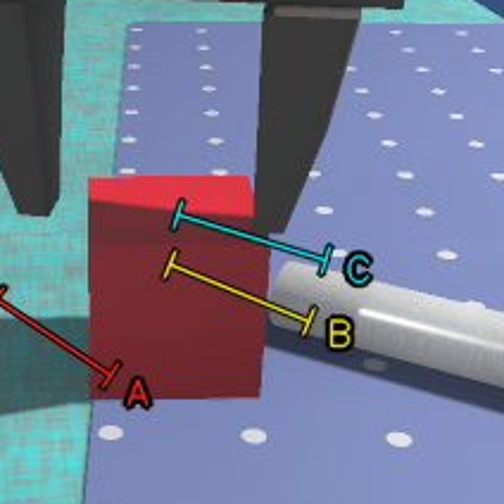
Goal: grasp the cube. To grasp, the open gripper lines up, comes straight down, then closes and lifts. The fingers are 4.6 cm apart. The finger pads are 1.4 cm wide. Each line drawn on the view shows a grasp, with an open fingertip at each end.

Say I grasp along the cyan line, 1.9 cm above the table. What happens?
It slips out as the fingers close.
